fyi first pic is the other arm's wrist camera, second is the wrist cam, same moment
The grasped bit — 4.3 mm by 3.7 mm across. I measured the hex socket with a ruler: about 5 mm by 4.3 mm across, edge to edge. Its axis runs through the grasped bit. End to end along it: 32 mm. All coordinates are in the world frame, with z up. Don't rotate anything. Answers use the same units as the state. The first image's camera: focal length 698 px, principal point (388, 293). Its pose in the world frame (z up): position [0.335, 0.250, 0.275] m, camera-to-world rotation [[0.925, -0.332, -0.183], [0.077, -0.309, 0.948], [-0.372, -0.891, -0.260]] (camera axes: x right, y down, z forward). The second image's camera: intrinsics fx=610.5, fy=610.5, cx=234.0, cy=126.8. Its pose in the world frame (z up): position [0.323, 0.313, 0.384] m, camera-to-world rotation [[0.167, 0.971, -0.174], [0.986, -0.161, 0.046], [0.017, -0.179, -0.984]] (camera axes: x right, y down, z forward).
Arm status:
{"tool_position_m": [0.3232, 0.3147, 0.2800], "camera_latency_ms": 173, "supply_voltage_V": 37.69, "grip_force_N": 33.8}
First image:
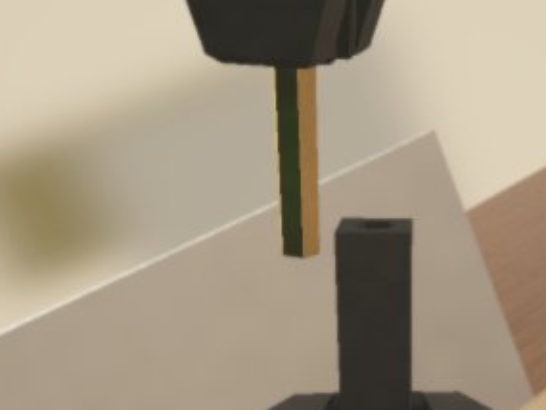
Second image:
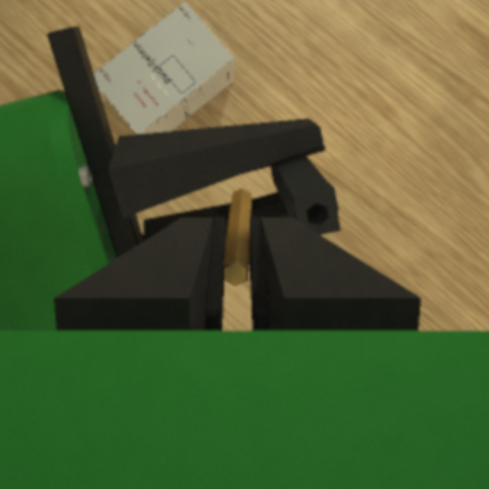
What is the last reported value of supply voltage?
37.69 V
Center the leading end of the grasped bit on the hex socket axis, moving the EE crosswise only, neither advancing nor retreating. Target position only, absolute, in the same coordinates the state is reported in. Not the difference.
[0.3290, 0.3292, 0.2777]
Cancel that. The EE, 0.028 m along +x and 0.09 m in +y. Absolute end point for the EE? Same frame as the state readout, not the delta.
[0.3512, 0.4047, 0.2800]
